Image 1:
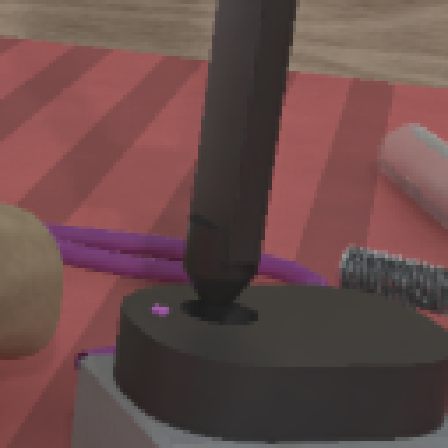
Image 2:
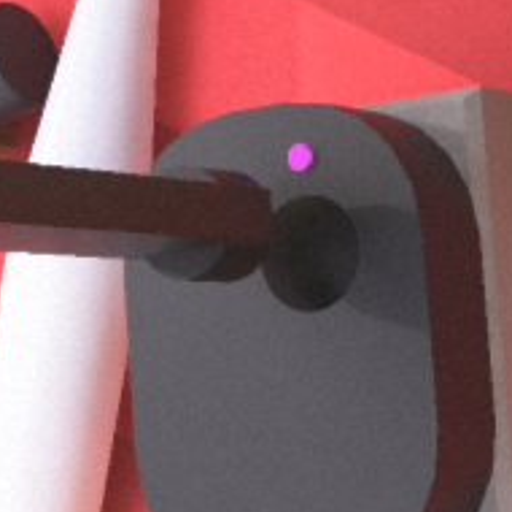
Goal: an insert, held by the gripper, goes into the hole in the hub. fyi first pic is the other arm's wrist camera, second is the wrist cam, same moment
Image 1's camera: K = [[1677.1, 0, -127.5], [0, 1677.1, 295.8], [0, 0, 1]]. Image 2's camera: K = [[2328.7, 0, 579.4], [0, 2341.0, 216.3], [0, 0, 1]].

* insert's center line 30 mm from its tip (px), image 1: (252, 32)
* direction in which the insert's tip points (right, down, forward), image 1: [-0.06, 0.95, 0.32]
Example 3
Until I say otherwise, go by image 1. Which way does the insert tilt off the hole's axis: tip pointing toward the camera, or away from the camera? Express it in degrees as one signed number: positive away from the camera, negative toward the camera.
0.0
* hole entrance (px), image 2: (309, 253)
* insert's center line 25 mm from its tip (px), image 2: (35, 210)
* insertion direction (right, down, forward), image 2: [0.46, 0.05, 0.89]
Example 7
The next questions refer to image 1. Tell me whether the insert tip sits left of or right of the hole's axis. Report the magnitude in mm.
left, 0.6 mm
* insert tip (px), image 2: (257, 229)
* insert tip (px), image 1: (215, 301)
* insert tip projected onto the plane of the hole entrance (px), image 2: (274, 230)
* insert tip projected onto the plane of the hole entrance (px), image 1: (212, 320)
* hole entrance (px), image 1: (219, 311)
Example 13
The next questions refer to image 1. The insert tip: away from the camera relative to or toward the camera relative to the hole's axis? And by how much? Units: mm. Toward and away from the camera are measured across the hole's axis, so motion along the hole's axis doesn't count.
toward, 3.5 mm
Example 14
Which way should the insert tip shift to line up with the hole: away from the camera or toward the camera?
away
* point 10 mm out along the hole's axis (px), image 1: (231, 227)
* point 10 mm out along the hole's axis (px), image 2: (230, 248)
